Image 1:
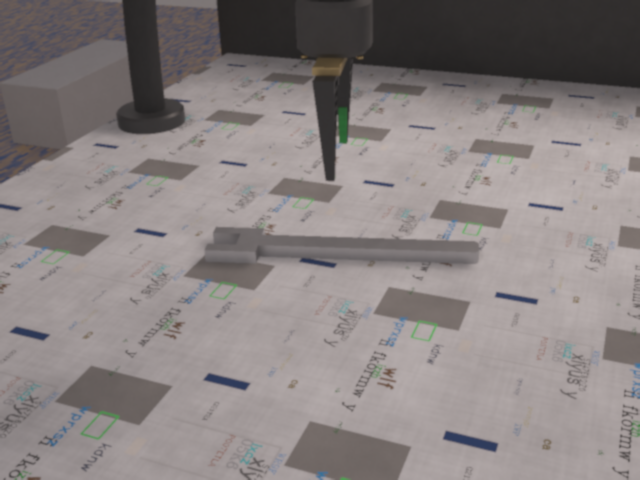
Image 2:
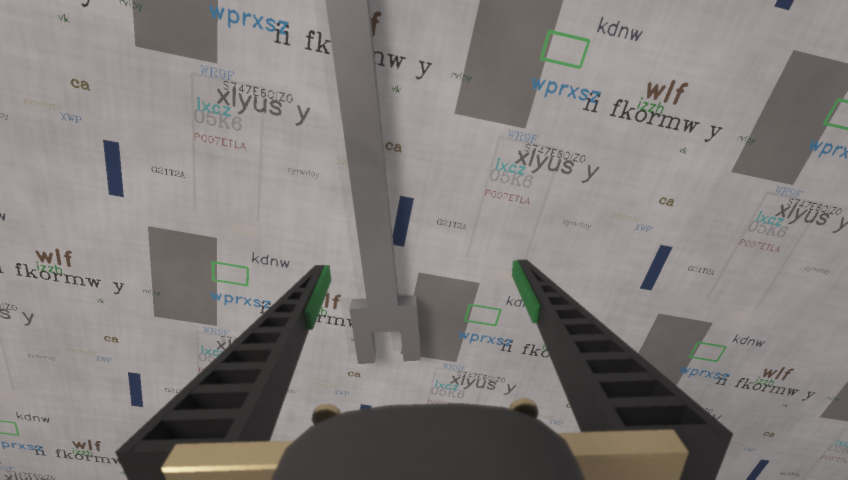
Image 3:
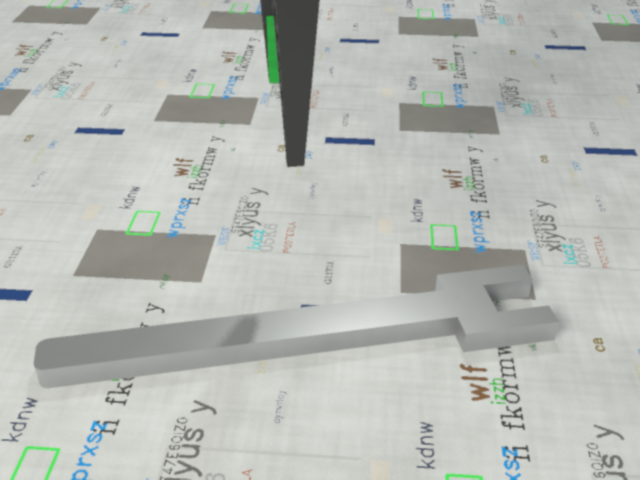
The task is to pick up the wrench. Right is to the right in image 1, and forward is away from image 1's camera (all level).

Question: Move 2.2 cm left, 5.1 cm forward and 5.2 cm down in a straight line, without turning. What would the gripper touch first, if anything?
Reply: Nothing
